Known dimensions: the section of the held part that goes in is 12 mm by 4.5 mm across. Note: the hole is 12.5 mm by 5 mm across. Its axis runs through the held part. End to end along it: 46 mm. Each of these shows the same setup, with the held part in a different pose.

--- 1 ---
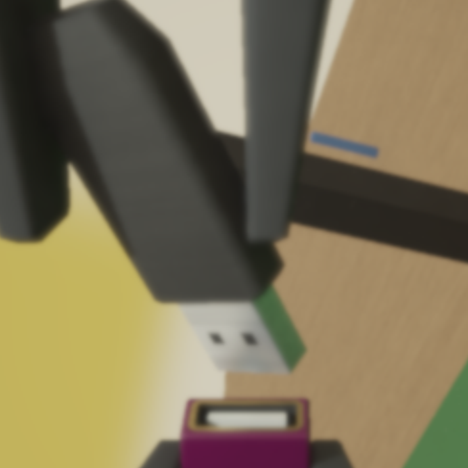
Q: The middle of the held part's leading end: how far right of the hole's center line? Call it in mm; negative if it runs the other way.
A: 2
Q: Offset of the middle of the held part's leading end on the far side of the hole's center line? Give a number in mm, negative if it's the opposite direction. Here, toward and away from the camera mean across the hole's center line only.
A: 3
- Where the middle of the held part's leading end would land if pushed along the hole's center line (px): (263, 399)
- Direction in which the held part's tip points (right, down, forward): [0.40, 0.77, 0.50]

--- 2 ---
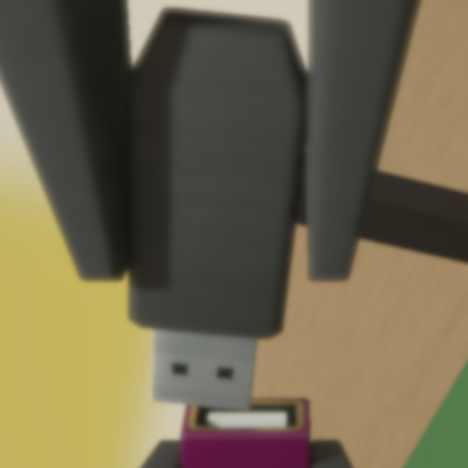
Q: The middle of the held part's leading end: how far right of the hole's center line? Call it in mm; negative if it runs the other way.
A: -5
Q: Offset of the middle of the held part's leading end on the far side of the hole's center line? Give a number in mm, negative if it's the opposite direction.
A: 1
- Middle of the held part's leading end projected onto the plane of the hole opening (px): (203, 413)
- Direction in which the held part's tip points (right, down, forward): [-0.11, 0.80, 0.59]

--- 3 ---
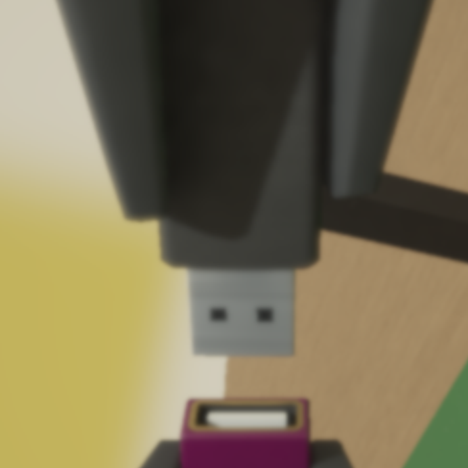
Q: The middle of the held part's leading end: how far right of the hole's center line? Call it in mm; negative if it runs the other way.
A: 0
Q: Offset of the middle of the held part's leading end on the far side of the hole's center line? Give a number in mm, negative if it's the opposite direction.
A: 0
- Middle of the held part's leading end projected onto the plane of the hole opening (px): (246, 414)
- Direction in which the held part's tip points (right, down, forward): [-0.01, 0.87, 0.49]

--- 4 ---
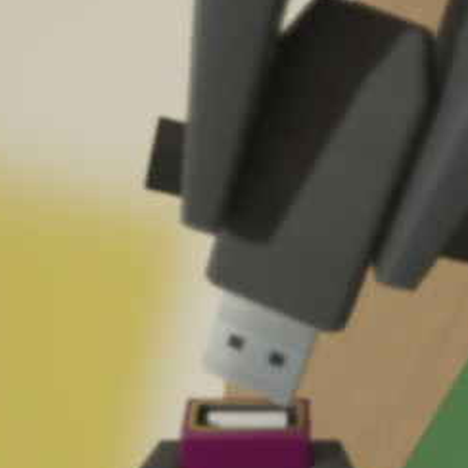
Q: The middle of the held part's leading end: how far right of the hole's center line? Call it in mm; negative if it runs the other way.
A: 0
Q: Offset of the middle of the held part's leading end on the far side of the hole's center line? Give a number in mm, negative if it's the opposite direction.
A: 2
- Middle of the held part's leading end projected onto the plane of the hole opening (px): (249, 405)
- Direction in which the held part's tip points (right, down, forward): [-0.30, 0.84, 0.45]

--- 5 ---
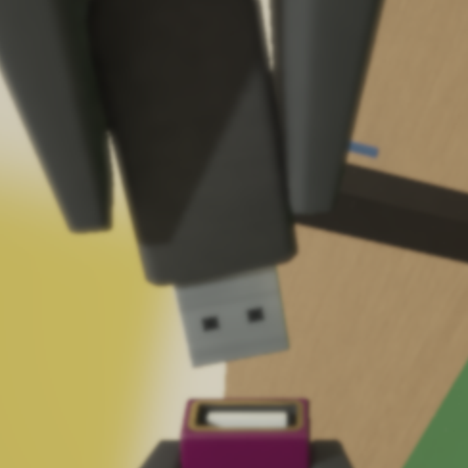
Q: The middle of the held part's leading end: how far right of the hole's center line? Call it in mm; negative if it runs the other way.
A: -1
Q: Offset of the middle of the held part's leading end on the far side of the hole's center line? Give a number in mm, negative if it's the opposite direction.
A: 2
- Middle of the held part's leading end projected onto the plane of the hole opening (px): (241, 405)
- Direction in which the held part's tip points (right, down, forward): [0.13, 0.86, 0.49]

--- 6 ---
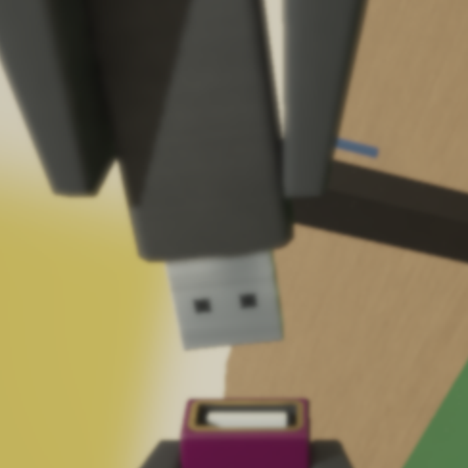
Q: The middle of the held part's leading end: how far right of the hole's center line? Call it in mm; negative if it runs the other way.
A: -1
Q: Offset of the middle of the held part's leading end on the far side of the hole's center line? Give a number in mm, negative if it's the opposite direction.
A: 1
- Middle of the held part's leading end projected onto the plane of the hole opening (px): (237, 410)
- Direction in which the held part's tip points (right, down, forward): [0.12, 0.89, 0.45]

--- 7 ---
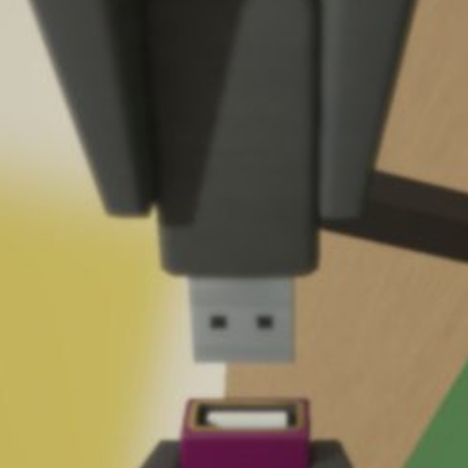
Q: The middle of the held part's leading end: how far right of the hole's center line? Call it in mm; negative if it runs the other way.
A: 0
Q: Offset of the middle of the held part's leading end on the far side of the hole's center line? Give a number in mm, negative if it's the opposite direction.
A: 0
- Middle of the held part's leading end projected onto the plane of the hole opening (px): (246, 415)
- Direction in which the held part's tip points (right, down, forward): [0.00, 0.87, 0.49]

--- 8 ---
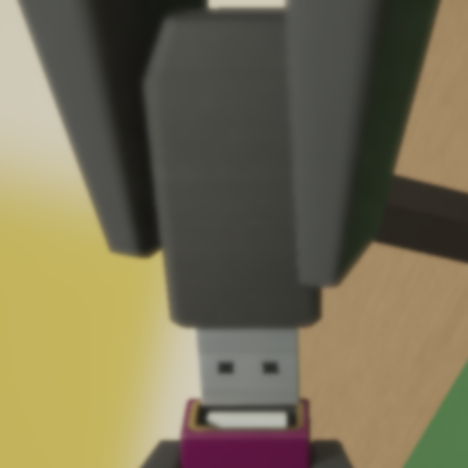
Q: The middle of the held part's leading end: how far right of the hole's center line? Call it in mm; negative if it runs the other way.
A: 1
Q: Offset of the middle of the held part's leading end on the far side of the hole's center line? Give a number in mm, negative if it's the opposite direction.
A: 1
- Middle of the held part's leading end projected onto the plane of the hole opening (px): (251, 408)
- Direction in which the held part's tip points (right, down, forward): [0.01, 0.84, 0.54]
